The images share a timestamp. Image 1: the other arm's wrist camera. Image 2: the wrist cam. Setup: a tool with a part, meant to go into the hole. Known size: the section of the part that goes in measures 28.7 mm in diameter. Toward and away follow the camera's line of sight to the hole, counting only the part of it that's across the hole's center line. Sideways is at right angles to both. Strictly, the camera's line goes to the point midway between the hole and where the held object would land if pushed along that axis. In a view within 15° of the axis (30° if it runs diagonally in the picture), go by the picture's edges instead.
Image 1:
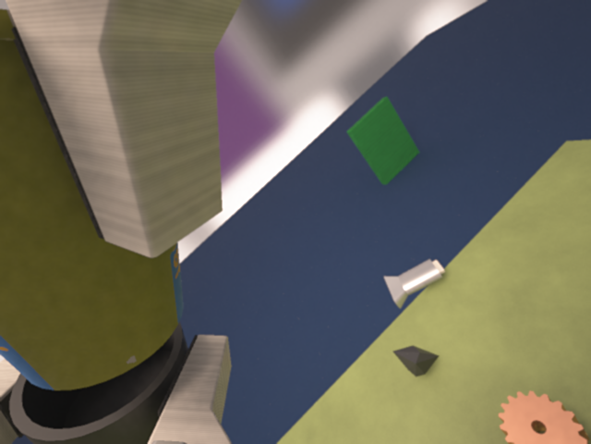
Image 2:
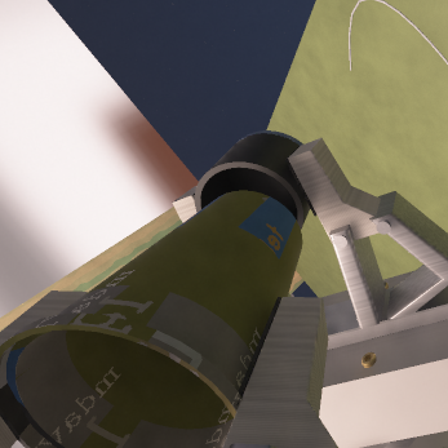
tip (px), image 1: (111, 322)
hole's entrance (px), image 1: (106, 354)
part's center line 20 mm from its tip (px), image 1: (77, 241)
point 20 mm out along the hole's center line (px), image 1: (72, 295)
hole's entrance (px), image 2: (249, 210)
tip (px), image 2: (252, 235)
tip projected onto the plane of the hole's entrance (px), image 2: (269, 207)
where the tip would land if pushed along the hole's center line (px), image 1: (130, 361)

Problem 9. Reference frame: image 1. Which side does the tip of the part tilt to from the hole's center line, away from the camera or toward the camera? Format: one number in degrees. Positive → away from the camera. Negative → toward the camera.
-3

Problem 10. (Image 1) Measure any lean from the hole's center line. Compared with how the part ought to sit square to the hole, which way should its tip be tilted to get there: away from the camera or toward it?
Away from the camera

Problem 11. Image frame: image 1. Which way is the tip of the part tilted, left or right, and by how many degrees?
Left, 2 degrees

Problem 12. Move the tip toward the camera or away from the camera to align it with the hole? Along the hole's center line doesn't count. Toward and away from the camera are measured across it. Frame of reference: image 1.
away

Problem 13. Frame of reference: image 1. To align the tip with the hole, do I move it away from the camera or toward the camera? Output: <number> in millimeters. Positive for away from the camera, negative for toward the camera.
6

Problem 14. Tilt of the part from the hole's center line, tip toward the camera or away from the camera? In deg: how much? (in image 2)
1 degree away
